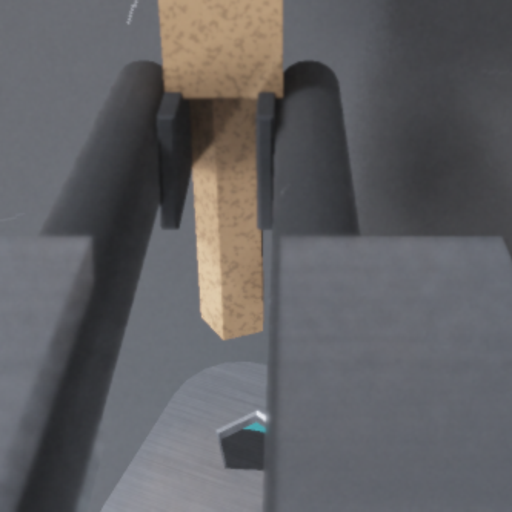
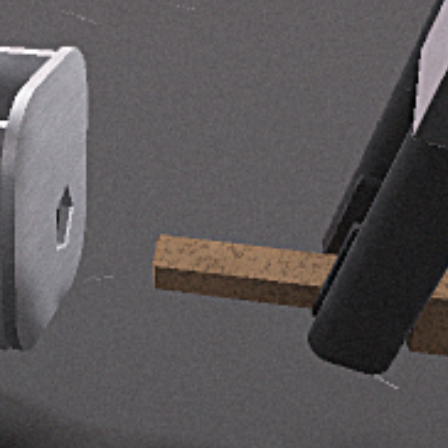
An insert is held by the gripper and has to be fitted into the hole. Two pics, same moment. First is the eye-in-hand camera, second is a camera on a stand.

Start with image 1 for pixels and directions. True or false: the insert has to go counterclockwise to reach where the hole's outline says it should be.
False.
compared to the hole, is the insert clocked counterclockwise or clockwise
counterclockwise
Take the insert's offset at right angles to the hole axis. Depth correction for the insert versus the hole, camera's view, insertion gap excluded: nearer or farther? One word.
nearer
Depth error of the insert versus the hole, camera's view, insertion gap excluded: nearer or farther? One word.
farther
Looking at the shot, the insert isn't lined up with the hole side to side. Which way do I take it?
Right
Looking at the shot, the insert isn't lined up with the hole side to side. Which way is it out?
Left
